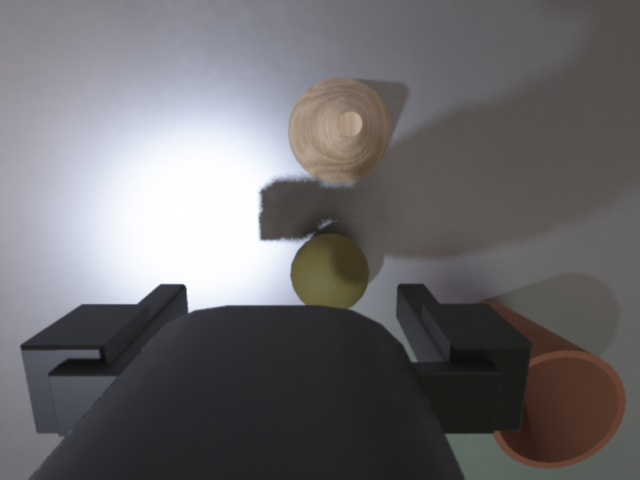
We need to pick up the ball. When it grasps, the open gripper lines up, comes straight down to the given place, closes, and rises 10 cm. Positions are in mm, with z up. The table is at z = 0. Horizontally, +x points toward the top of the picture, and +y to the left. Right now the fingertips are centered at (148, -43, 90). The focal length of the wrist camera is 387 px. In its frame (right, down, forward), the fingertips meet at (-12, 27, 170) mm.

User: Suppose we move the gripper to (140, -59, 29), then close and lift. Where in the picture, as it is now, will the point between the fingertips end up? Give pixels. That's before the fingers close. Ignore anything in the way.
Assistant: (325, 275)

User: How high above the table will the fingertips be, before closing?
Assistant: 29 mm

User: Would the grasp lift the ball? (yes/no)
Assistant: yes

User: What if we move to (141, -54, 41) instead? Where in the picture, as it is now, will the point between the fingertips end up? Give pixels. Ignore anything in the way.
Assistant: (316, 280)

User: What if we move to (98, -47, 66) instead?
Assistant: (304, 374)
